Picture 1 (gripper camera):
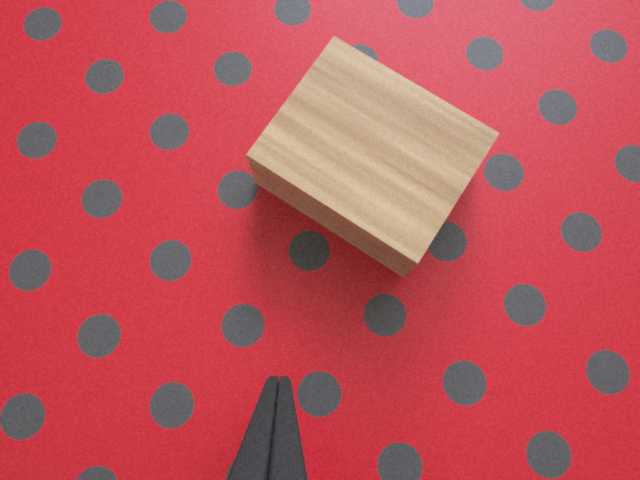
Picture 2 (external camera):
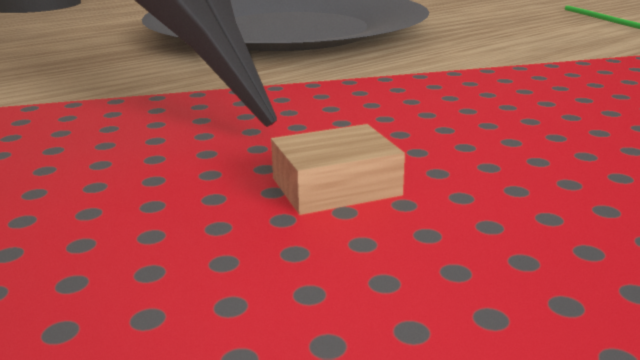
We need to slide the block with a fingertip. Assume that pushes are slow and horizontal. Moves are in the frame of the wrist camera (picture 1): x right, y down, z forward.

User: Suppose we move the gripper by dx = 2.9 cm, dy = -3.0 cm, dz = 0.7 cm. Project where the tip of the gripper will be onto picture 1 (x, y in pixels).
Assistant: (420, 234)

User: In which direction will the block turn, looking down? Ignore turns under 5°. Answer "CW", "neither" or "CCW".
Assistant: CCW

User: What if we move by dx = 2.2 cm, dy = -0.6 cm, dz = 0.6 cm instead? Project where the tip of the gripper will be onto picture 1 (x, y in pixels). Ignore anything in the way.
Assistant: (385, 348)
